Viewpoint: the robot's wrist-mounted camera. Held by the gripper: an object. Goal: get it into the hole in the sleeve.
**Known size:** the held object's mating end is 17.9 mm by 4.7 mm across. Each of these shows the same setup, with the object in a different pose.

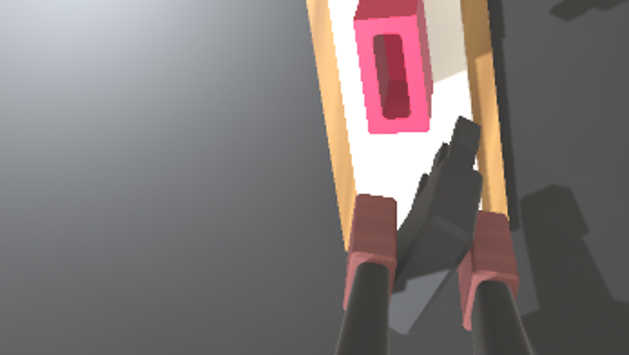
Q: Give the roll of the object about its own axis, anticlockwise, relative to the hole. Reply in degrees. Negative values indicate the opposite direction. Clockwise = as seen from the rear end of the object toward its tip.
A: -34

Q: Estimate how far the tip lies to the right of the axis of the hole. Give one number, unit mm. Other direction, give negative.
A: 12.9

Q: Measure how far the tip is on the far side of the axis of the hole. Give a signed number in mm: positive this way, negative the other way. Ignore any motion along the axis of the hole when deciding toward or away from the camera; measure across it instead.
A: 4.4

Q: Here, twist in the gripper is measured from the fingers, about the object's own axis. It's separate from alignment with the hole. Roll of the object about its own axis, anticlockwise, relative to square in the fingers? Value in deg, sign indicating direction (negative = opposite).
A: -19

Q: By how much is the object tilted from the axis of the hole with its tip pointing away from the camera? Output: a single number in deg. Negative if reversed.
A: -1
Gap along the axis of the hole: 21.1 mm

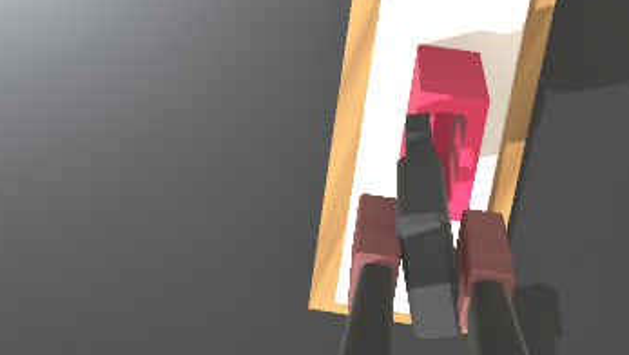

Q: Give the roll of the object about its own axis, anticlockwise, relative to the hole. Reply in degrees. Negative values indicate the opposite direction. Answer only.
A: 17

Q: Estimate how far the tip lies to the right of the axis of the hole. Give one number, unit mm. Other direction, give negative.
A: -3.8

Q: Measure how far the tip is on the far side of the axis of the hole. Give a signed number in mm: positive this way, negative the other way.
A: -2.5

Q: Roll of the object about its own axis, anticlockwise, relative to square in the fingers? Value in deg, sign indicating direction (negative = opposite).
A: 16

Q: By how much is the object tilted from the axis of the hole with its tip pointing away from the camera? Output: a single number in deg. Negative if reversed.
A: 0
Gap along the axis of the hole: 1.7 mm

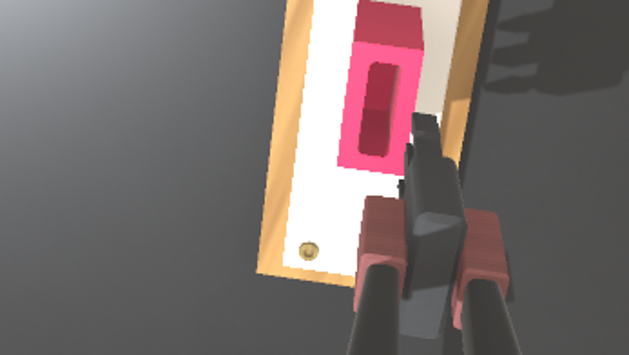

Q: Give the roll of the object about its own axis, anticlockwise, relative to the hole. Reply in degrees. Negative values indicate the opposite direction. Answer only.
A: -2

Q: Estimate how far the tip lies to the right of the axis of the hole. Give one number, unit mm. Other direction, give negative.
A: 6.9

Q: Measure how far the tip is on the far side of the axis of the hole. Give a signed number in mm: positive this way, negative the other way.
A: 7.9

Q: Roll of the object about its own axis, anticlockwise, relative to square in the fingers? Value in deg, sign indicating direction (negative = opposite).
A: -2

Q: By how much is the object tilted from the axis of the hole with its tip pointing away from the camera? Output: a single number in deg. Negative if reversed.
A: 0
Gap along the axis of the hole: 1.3 mm

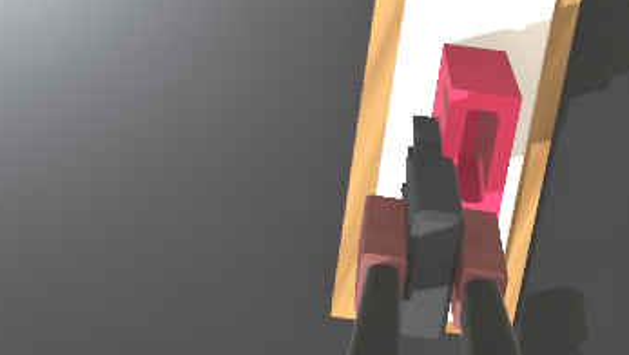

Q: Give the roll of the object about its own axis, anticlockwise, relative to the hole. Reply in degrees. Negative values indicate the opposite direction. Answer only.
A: 0

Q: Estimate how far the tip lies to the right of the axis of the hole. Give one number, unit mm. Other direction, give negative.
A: -10.3

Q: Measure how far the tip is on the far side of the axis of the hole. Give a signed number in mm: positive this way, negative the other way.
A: -2.1

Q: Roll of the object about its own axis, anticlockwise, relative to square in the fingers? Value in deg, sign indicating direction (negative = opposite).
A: 0

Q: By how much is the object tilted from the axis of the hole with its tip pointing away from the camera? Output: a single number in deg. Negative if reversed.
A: 0
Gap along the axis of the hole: 0.1 mm

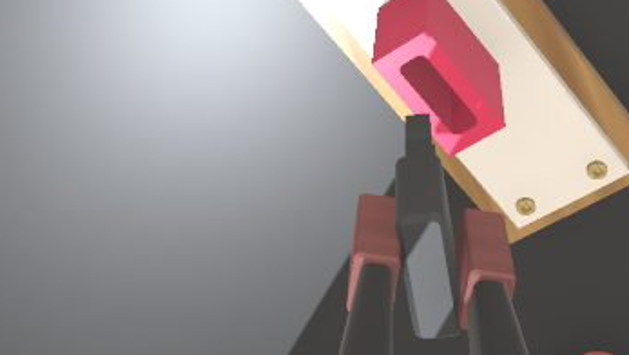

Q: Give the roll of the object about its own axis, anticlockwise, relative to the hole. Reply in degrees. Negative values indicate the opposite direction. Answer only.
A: -27

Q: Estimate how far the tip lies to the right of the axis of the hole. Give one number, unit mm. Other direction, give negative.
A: -2.8

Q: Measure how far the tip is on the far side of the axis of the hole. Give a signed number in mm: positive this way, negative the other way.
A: 6.2

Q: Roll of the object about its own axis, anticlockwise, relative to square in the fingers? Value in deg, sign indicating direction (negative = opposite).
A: 17

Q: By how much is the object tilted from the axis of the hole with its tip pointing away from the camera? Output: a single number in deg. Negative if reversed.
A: 8
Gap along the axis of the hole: 9.8 mm

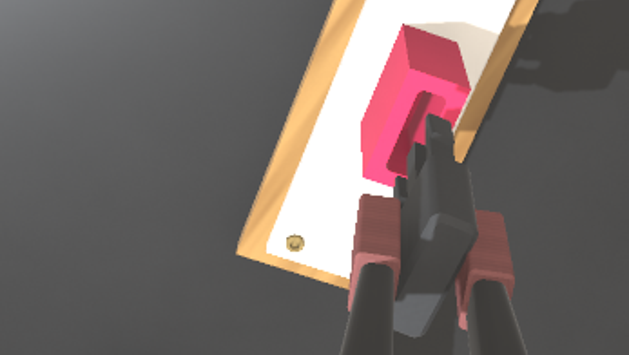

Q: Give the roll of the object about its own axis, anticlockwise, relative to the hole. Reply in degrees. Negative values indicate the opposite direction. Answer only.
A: -2

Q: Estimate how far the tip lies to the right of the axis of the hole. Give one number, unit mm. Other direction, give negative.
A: 0.7

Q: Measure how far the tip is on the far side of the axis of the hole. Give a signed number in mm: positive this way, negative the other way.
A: -2.8

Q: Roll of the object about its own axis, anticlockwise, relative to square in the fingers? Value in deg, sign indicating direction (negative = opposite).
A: -16

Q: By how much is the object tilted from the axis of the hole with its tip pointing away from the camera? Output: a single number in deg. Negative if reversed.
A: 2
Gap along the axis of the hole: 12.0 mm

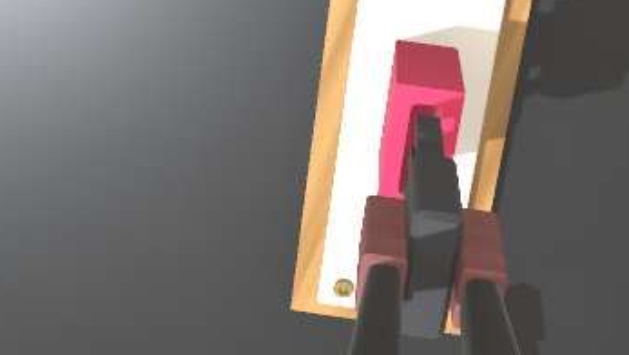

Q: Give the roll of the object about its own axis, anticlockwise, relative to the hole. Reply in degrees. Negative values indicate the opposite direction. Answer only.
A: 0

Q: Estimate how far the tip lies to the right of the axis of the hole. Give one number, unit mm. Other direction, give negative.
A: 0.3

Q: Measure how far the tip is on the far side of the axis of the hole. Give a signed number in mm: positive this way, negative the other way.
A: -0.5

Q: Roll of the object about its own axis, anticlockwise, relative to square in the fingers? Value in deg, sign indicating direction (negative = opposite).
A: 0

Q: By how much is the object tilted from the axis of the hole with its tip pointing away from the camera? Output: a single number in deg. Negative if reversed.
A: 0
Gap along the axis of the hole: 2.3 mm

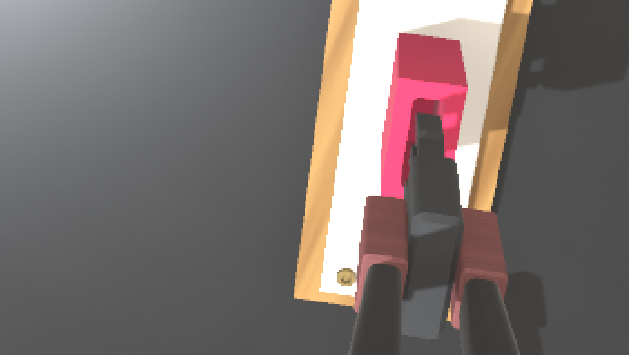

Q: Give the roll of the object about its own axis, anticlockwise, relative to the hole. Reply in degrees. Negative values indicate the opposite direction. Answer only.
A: 0

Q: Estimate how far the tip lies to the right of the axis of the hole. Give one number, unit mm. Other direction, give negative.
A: 0.0

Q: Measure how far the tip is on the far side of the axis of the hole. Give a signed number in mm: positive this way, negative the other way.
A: 0.0

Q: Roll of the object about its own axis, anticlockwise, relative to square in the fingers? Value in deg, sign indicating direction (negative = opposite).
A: 0

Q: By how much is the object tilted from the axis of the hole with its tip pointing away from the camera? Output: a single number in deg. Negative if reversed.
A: 0
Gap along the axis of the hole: 3.0 mm
